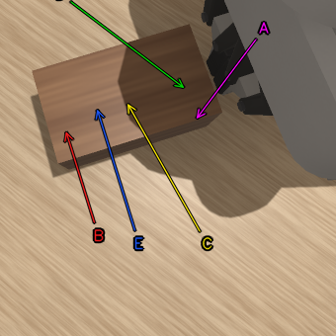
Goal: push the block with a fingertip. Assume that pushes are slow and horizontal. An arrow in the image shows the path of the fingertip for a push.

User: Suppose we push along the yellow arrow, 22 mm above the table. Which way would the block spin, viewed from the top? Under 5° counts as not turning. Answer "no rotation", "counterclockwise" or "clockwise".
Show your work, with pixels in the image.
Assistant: The push goes from [199, 231] to [128, 104].
In the image, it goes mostly up.
The center of mass is at [125, 100].
The push's line passes through the center of mass.
Pushing up, through the center of mass, slides it with almost no turn.
Answer: no rotation
